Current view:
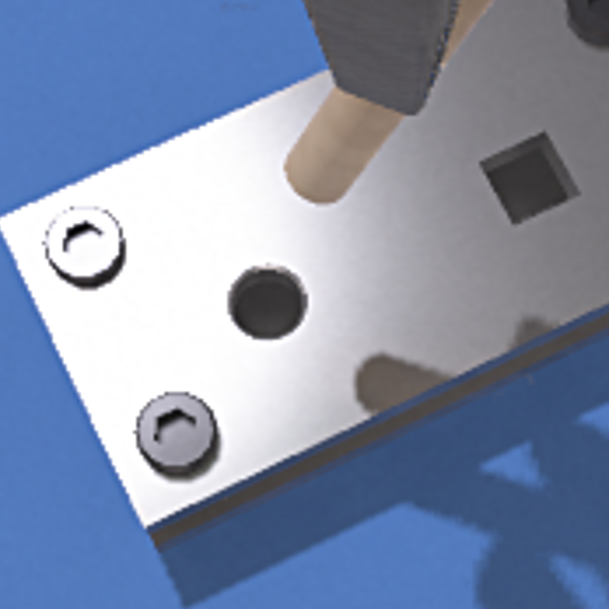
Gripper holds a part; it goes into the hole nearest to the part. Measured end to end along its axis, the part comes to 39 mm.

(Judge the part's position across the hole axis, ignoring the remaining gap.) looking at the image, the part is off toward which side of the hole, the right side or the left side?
the right side
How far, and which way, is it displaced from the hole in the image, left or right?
4.3 mm right
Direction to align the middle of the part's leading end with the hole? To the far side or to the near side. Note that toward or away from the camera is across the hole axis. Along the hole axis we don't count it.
Near side
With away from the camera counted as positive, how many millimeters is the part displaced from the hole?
1.4 mm
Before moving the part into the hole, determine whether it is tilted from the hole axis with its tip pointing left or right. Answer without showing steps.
Left
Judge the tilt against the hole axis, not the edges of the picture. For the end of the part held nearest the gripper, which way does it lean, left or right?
right
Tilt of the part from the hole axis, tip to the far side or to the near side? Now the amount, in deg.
Near side, 7°
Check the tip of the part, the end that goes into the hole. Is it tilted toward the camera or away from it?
Toward the camera
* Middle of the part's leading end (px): (317, 173)
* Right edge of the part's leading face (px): (349, 177)
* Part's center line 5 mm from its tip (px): (342, 137)
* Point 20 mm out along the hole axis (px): (258, 217)
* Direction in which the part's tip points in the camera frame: [-0.35, 0.36, 0.86]
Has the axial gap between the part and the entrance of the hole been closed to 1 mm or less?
No
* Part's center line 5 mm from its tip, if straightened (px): (316, 145)
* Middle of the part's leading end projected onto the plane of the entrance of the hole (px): (318, 282)
